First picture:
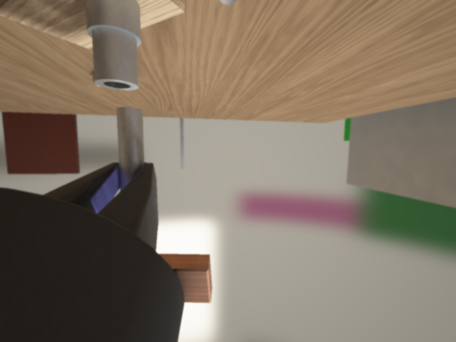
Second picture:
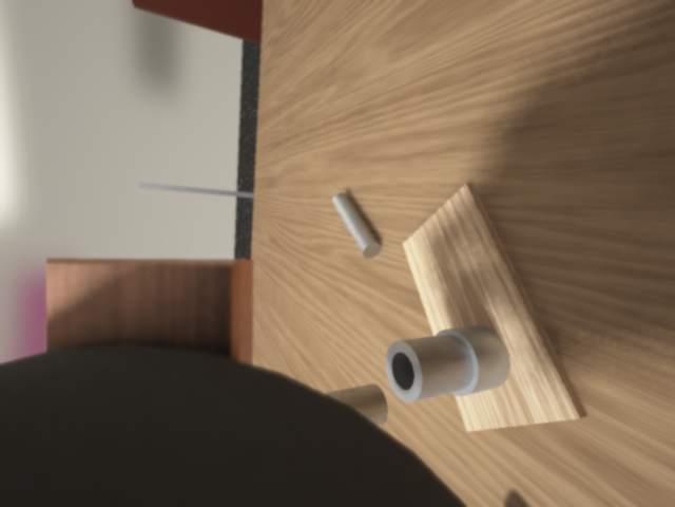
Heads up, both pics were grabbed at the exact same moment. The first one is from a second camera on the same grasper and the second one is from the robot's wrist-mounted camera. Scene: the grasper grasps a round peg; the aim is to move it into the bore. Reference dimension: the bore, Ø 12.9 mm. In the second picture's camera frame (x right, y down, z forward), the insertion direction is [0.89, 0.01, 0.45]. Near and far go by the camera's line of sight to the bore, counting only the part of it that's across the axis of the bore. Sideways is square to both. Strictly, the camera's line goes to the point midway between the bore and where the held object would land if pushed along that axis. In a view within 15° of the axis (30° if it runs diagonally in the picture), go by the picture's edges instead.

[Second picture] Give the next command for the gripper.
Move the round peg 8.6 mm up in the image. Then push it straight in.
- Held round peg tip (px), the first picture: [129, 109]
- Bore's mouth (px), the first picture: [117, 85]
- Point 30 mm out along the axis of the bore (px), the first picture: [119, 142]
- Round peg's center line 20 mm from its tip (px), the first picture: [131, 147]
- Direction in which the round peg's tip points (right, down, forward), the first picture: [0.01, -0.99, -0.11]
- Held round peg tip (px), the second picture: [376, 403]
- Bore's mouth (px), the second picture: [402, 370]
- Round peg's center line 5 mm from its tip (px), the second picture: [363, 406]
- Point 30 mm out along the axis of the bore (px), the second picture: [324, 384]
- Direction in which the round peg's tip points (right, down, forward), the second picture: [0.89, 0.01, 0.45]
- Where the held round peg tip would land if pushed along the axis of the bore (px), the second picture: [408, 396]
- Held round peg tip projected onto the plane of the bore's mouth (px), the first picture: [128, 83]
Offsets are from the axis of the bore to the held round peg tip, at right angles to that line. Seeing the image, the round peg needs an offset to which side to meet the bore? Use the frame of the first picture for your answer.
The left
